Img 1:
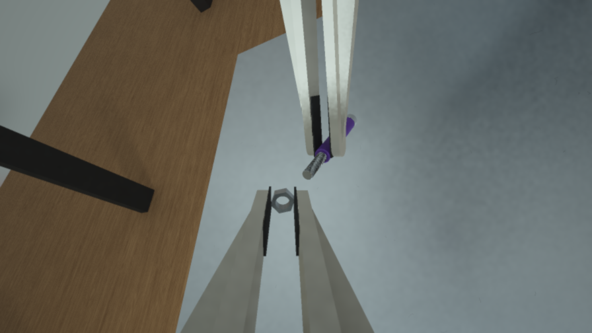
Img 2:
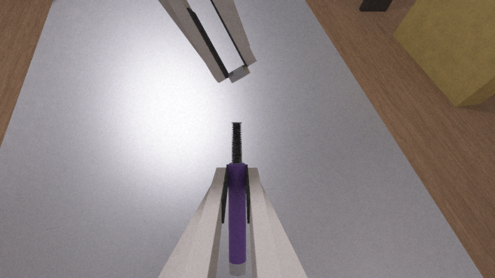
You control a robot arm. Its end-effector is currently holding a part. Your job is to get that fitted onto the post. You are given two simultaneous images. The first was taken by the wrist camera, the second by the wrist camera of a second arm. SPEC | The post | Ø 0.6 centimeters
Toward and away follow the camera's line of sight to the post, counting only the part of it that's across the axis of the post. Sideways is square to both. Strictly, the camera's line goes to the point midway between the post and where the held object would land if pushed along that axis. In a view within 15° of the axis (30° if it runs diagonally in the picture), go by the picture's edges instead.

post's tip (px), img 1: [307, 175]
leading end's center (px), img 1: [282, 198]
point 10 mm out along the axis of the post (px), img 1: [299, 185]
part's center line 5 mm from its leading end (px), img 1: [282, 202]
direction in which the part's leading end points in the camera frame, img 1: [-0.03, -0.31, 0.95]
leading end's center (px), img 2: [241, 78]
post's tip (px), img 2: [236, 122]
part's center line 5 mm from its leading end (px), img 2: [236, 69]
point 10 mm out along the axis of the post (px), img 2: [236, 103]
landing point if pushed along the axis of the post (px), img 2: [241, 122]
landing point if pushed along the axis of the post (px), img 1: [302, 173]
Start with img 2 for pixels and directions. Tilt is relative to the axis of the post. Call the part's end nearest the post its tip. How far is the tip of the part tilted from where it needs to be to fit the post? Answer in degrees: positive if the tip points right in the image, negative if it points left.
+29.1°
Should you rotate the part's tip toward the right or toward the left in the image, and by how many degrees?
Toward the left, 29.1°
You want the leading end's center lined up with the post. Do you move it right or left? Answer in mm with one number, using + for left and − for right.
3
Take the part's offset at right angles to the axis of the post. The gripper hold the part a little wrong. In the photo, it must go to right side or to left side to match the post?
Left side
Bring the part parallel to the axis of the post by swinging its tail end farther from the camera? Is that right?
yes
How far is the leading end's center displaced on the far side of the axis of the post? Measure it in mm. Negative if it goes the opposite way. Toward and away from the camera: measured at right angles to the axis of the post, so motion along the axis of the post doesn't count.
-1
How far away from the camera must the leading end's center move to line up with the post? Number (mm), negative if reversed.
1
